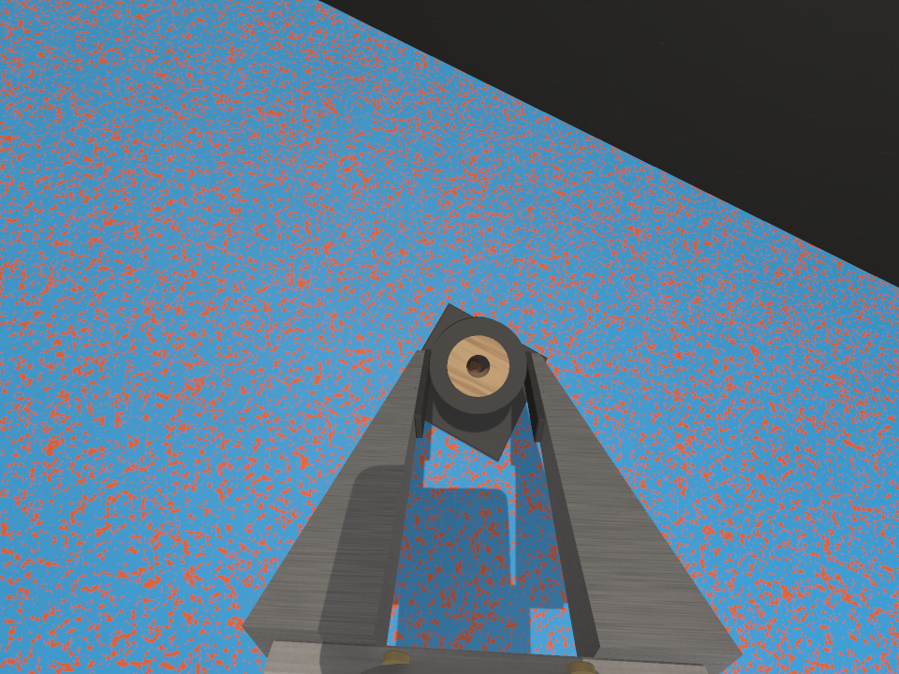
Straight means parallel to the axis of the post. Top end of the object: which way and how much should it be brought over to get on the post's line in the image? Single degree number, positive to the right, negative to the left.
7°

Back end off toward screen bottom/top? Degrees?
Toward screen bottom, 20°

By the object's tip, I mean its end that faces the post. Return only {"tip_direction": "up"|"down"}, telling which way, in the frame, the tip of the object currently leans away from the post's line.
{"tip_direction": "up"}

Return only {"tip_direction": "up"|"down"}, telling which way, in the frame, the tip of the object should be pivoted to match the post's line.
{"tip_direction": "down"}
